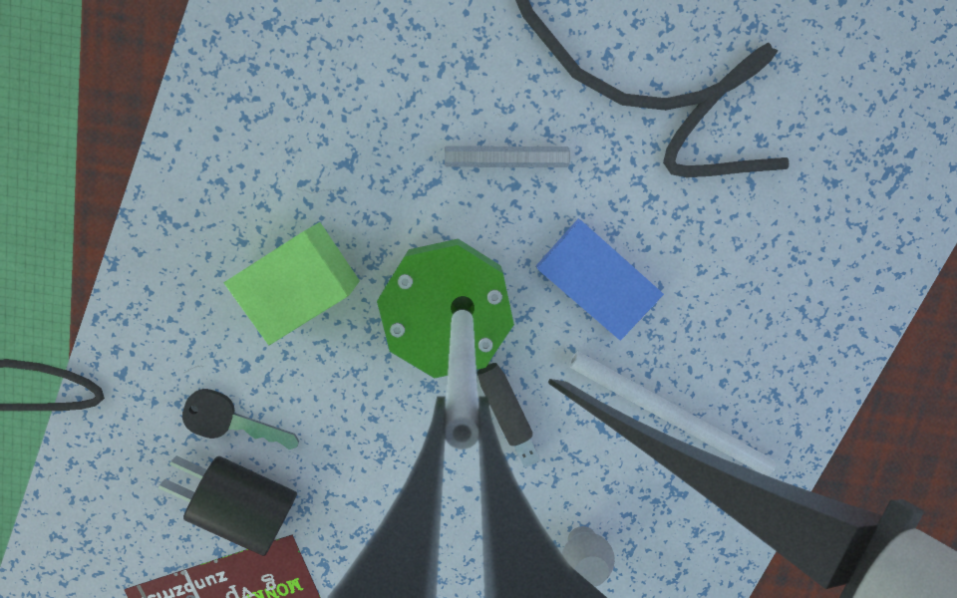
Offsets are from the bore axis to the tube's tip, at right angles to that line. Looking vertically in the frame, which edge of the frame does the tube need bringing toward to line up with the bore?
The bottom edge
